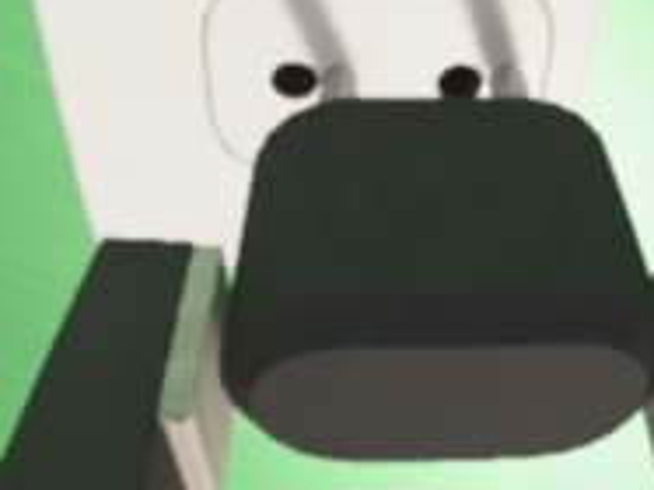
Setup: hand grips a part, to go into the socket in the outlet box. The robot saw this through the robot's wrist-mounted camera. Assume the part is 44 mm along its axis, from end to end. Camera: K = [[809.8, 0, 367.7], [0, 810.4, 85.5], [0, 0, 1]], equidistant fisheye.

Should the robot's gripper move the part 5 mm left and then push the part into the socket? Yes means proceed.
No. Swing the part's rear end 4.1° away from the camera, pivoting on its tip. Then make that move, and slide it straight in.

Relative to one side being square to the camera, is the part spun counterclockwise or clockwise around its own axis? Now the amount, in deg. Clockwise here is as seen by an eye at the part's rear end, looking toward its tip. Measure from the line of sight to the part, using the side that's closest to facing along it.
Clockwise, 6.8°

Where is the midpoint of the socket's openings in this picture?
(377, 82)

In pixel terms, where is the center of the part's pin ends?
(423, 77)

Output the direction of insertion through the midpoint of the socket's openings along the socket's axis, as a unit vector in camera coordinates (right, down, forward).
[-0.02, -0.61, 0.79]

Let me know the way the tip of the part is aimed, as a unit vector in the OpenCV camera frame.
[0.00, -0.55, 0.83]

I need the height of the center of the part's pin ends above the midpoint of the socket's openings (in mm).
1 mm

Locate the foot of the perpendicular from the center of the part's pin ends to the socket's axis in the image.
(377, 85)

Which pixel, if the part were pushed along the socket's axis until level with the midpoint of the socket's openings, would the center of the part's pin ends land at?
(423, 74)

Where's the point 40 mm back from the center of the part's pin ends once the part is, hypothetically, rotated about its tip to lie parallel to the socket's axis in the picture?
(460, 387)
